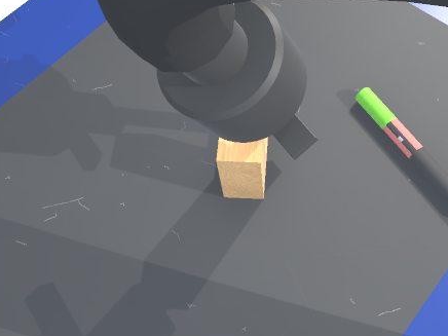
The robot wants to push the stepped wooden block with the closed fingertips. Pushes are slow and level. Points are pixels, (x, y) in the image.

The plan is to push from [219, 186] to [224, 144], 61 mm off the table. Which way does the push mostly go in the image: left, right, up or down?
up

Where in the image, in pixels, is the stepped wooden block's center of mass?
[244, 156]

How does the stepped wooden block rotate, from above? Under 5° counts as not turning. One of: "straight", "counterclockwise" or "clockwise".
clockwise
